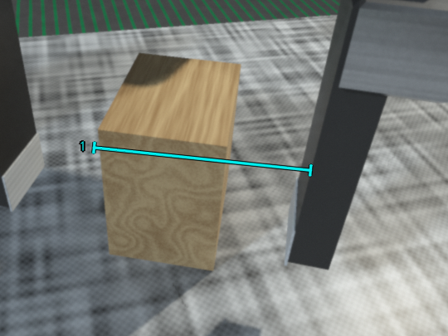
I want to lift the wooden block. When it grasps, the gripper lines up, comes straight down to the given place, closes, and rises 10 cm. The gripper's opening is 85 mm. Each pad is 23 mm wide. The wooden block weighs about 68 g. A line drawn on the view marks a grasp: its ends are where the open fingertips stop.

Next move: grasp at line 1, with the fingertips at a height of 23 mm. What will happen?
It's held firmly, and lifts cleanly.
